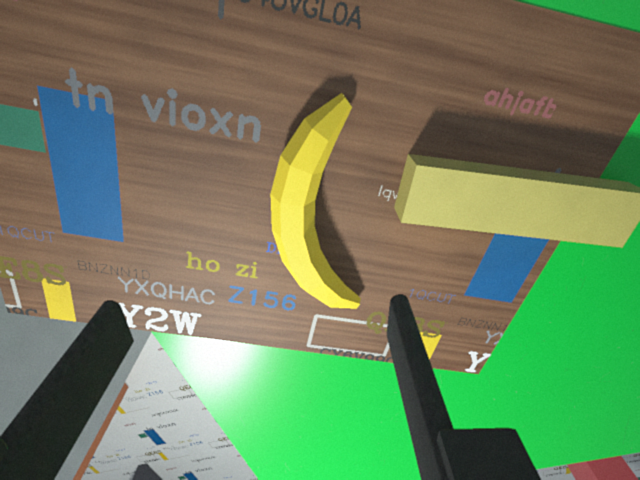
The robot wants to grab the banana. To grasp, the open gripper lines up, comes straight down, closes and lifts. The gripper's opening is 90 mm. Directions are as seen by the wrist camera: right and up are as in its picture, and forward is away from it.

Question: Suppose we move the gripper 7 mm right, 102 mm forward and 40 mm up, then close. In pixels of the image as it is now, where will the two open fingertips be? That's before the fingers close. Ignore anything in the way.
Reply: [225, 222] and [368, 220]

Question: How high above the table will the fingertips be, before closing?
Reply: 7 mm

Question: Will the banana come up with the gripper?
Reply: Yes
